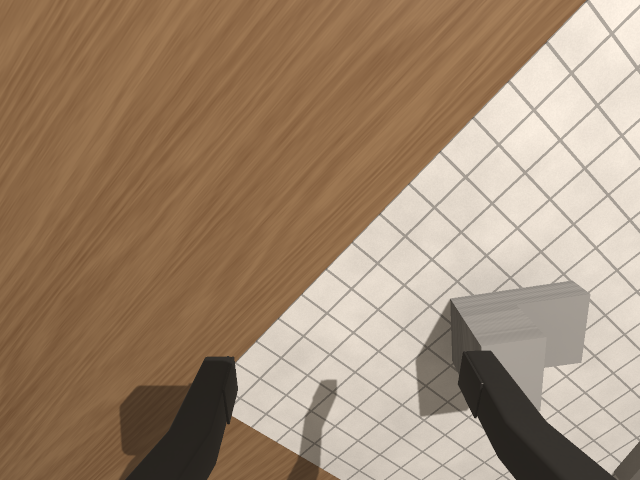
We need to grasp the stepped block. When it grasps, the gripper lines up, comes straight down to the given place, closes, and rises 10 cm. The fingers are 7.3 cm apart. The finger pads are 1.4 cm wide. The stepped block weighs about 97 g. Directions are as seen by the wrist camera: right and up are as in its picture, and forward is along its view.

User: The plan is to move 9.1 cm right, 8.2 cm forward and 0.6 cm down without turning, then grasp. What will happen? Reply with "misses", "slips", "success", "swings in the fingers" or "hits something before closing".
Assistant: success
